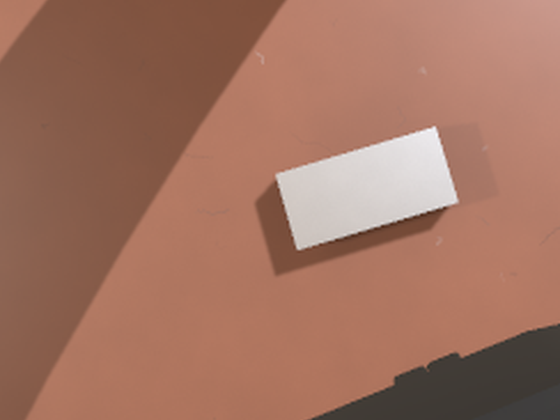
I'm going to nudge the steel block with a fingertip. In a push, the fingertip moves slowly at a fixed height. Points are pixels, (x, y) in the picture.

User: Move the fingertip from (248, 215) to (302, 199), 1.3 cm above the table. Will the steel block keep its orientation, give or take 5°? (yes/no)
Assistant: yes
